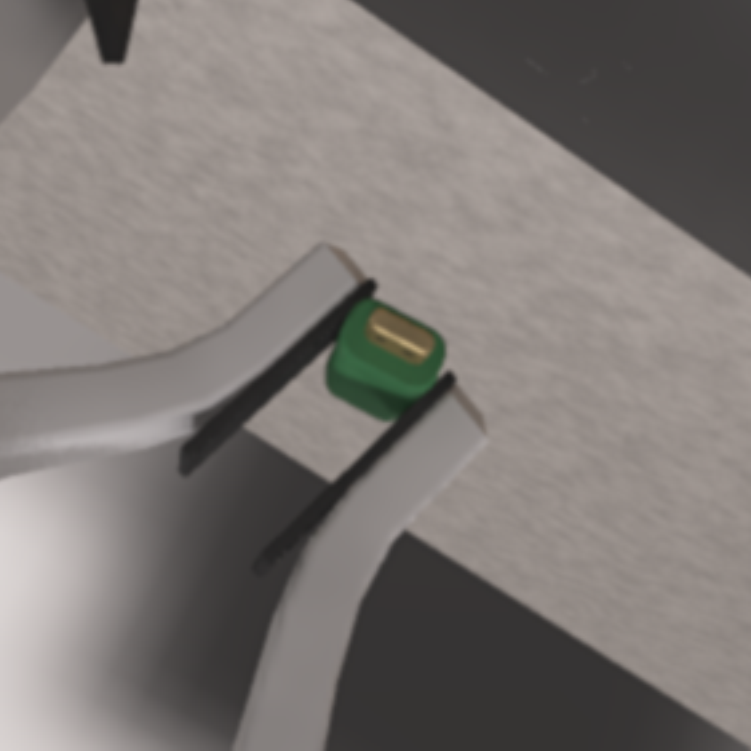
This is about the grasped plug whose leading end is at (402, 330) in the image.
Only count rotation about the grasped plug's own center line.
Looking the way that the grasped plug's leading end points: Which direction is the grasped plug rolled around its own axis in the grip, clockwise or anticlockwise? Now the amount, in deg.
Clockwise, 22°
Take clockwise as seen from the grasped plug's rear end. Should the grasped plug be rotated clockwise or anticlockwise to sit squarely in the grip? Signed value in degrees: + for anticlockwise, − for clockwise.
22
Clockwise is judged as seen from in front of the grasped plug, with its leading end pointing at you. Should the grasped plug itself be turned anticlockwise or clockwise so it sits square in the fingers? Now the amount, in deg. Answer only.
Clockwise, 22°
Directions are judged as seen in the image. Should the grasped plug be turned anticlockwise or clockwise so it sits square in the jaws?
Clockwise
